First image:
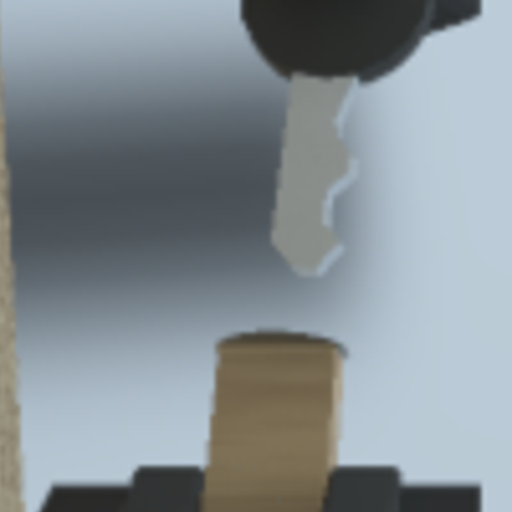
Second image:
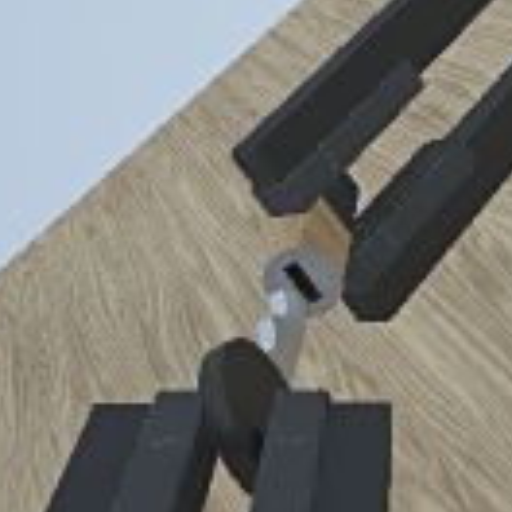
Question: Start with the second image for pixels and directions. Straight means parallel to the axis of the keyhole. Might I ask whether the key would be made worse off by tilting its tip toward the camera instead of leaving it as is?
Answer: No
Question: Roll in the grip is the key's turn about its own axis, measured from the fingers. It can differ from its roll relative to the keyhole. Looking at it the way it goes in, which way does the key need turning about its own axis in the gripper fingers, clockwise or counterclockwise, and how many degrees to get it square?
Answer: 28° clockwise
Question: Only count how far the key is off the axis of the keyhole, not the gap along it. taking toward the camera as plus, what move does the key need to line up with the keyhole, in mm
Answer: -1.3 mm
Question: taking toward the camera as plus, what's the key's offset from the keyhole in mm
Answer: +1.3 mm
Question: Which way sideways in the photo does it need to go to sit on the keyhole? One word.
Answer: right
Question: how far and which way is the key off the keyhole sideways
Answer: 1.4 mm left
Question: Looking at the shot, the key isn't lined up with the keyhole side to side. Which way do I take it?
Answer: Right
